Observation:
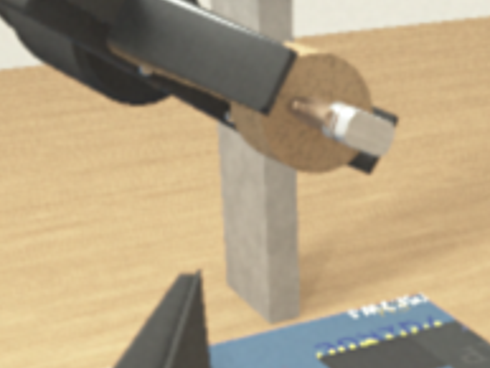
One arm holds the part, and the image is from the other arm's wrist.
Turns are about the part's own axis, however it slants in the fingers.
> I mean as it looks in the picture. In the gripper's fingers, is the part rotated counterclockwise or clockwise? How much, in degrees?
counterclockwise, 8 degrees
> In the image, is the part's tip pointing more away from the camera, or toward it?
toward
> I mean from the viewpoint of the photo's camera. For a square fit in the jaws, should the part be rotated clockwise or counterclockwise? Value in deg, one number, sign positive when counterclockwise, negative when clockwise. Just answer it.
-8
